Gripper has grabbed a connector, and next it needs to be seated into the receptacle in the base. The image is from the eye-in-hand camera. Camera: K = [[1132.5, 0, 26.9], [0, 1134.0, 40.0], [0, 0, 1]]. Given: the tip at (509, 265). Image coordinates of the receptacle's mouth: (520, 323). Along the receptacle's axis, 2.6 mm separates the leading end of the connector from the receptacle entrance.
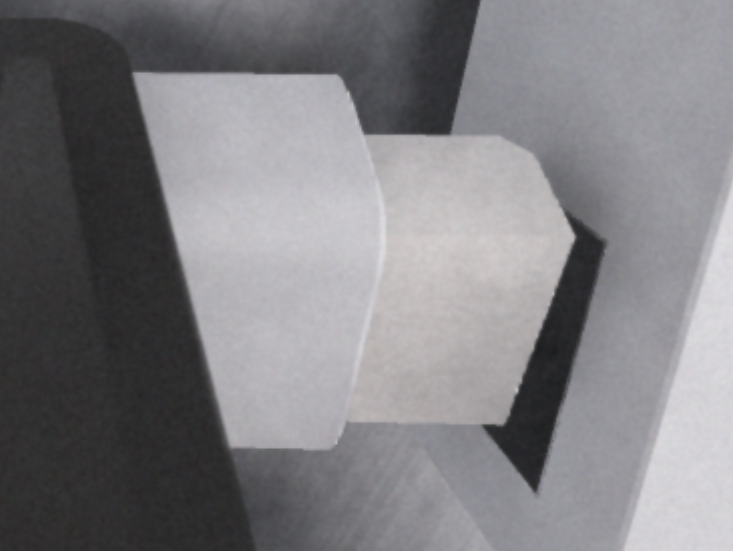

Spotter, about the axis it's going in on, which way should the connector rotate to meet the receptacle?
Counterclockwise

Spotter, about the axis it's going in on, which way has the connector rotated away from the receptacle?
Clockwise

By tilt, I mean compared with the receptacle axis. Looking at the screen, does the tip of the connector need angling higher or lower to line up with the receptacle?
Lower

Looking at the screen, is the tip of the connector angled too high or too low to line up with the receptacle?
Too high

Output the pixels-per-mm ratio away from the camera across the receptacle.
6.9

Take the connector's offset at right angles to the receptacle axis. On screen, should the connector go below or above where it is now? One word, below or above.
below

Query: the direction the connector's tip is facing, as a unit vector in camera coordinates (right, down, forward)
[1.00, 0.01, -0.03]

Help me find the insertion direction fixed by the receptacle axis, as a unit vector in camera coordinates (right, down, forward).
[0.99, 0.09, 0.11]

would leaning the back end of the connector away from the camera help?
no

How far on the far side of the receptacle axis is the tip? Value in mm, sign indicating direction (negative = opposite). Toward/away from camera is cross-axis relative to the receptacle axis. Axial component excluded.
-3.0

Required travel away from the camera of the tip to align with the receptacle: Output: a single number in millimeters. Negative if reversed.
3.0
